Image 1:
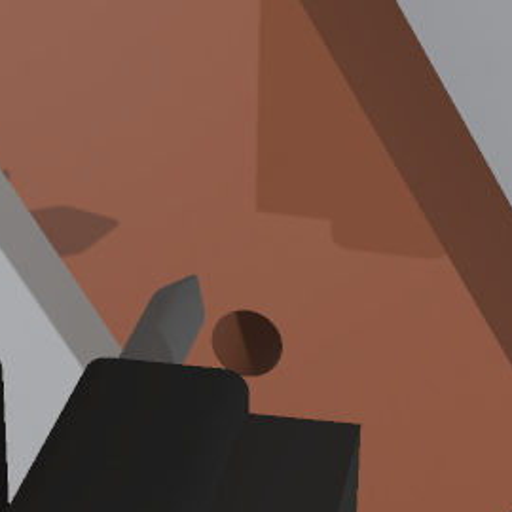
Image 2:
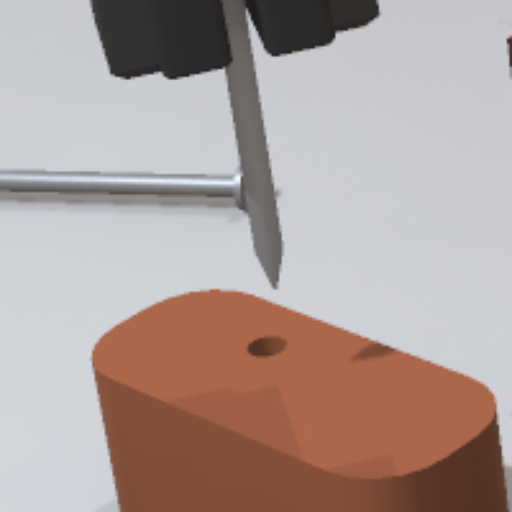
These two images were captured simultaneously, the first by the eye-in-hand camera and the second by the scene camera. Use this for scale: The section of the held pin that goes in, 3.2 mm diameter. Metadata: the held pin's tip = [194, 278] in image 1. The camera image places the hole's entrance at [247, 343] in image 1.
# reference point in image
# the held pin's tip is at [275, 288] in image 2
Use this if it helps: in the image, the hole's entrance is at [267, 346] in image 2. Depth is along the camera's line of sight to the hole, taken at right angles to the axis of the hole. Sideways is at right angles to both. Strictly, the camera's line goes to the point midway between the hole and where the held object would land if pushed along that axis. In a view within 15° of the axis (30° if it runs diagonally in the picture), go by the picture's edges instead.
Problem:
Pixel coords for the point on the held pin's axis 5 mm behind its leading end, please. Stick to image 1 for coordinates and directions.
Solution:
[175, 313]
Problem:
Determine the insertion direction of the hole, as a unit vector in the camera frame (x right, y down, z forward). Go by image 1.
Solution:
[0.04, -0.51, 0.86]
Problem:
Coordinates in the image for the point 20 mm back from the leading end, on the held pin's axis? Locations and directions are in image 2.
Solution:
[248, 121]
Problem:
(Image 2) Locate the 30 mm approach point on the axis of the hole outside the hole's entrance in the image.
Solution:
[229, 109]
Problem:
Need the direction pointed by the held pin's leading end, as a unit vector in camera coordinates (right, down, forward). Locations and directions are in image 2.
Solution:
[0.10, 0.93, 0.35]
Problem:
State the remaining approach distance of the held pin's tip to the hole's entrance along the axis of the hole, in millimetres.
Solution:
11.8 mm
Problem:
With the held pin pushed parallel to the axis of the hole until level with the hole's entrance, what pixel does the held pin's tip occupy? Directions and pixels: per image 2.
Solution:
[289, 381]
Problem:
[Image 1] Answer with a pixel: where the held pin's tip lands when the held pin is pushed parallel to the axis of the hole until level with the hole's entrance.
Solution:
[232, 212]
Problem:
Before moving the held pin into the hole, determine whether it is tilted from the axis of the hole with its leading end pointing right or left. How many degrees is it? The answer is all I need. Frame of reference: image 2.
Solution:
0 deg
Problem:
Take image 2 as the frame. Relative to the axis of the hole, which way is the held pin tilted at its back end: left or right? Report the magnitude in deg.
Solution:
0 deg
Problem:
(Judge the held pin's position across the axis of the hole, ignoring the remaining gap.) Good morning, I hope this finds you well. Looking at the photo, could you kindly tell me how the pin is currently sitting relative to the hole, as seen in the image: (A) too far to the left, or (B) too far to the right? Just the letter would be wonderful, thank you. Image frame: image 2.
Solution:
B
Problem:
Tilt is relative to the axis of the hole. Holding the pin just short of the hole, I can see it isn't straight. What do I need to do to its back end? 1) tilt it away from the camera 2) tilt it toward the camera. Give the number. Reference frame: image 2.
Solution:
2
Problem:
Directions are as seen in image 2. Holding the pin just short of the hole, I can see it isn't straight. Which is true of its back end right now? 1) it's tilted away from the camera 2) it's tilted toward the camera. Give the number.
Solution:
1
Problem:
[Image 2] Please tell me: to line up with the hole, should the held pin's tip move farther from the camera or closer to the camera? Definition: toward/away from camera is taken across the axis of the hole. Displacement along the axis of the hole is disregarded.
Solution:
Farther
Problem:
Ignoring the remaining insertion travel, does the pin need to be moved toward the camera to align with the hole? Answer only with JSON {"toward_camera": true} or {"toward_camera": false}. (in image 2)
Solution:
{"toward_camera": false}
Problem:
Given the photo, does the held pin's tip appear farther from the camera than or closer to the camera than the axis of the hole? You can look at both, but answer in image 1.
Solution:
Closer
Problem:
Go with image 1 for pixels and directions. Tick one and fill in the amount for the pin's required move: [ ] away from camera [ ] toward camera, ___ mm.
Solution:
Away from camera, 7.5 mm
